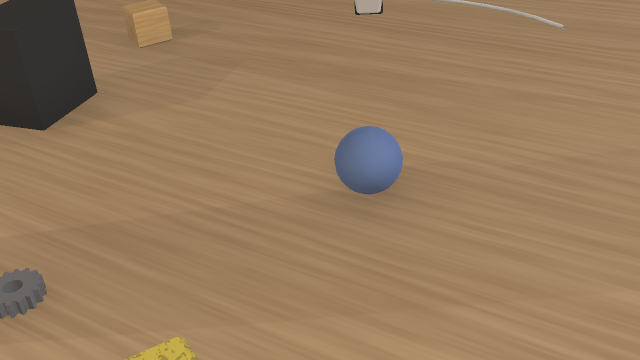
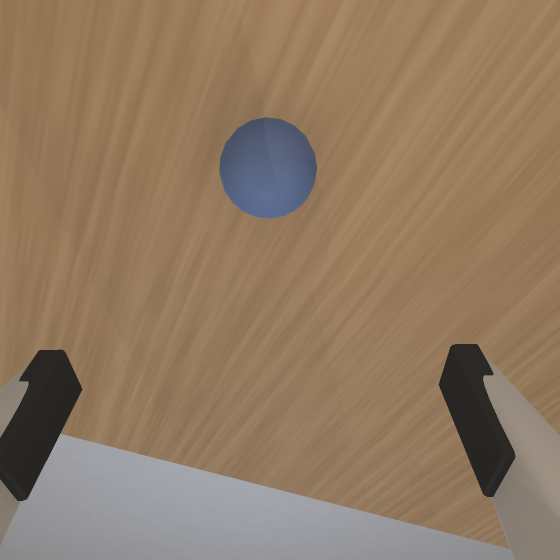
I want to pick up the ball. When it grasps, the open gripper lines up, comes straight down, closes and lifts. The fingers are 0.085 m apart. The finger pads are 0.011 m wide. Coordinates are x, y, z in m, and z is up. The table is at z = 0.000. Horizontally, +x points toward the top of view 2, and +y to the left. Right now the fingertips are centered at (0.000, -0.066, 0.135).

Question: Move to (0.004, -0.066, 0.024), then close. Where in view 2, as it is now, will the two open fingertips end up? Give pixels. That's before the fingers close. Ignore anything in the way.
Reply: (173, 176) and (363, 173)

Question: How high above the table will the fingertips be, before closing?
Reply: 0.024 m

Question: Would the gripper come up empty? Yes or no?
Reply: No
